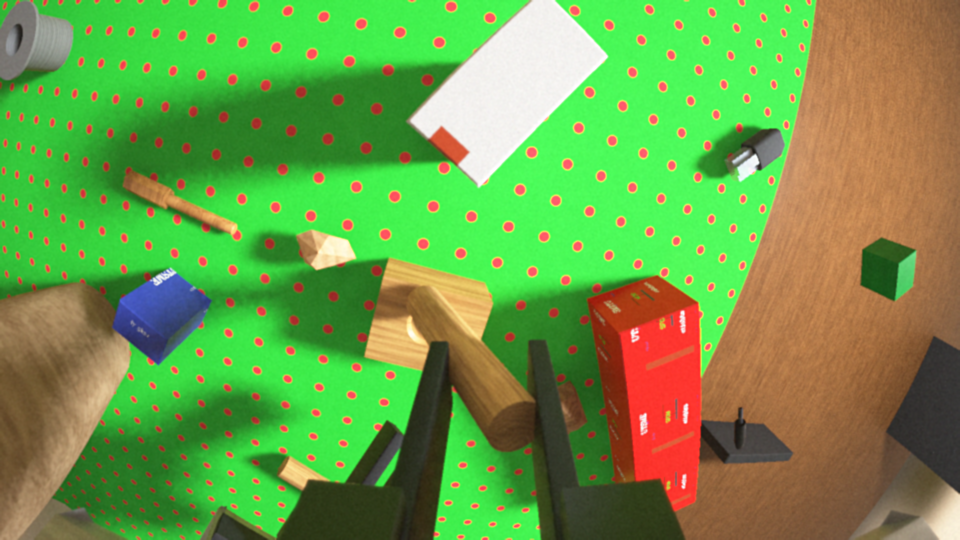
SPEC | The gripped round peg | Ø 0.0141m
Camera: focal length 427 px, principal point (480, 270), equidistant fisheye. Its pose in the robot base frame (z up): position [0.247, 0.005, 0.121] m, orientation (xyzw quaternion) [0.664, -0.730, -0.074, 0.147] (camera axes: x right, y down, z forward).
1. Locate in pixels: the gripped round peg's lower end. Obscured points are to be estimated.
(424, 302)

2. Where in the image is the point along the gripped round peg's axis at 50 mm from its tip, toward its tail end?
(469, 364)

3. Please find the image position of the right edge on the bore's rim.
(447, 325)

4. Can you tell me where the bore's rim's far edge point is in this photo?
(429, 342)

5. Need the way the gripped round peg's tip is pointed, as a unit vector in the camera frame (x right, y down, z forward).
[-0.36, -0.28, 0.89]

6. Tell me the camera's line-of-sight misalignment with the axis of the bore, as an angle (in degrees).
25°

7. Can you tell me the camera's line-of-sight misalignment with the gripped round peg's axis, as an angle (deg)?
25°

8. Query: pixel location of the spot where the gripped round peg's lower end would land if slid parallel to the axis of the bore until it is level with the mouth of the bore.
(424, 299)

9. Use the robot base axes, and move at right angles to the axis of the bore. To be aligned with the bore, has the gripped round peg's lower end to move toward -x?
Yes

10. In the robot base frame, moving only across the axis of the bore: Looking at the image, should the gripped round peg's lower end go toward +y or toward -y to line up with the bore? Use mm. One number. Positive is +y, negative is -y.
-0.4

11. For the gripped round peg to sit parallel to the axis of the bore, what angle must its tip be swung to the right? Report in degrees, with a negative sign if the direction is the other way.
15

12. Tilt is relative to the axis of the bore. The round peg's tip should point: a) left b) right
b

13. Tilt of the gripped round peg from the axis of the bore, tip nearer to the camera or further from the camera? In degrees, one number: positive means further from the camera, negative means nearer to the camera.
1

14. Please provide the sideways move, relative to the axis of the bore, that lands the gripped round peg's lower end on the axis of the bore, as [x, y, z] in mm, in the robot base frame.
[-11.6, -0.4, 0.0]

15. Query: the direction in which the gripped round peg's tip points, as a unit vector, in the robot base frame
[0.01, 0.25, -0.97]

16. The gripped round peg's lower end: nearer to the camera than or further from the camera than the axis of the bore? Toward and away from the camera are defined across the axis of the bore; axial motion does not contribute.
Nearer

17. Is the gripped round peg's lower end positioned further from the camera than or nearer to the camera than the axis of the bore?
Nearer
